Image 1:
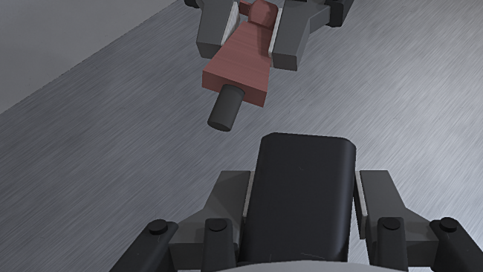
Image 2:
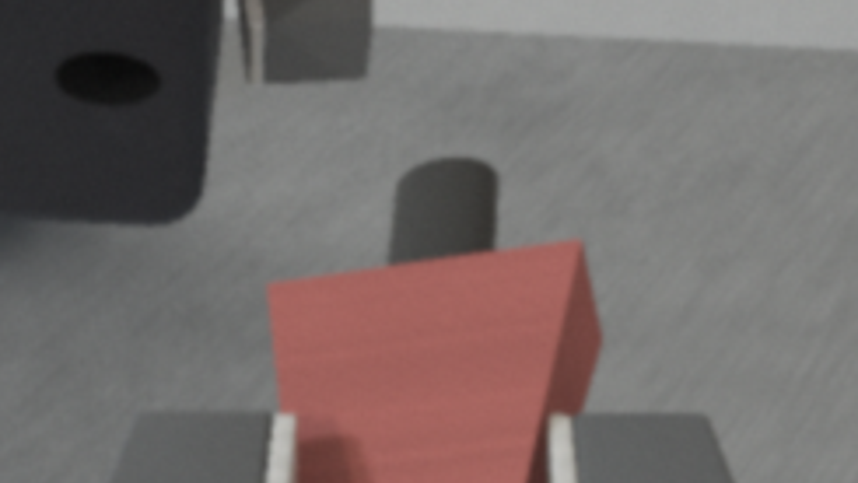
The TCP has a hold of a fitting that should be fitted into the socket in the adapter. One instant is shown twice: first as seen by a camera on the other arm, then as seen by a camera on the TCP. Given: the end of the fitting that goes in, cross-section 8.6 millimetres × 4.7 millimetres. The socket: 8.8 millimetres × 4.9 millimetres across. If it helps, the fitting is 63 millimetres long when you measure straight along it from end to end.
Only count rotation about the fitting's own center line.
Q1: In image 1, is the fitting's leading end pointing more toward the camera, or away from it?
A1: Toward
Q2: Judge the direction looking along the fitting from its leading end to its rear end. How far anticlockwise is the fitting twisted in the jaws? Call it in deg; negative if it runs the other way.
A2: -13
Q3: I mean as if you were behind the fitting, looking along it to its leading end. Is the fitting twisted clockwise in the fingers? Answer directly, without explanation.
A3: No
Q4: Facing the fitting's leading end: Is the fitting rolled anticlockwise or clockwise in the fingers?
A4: Clockwise
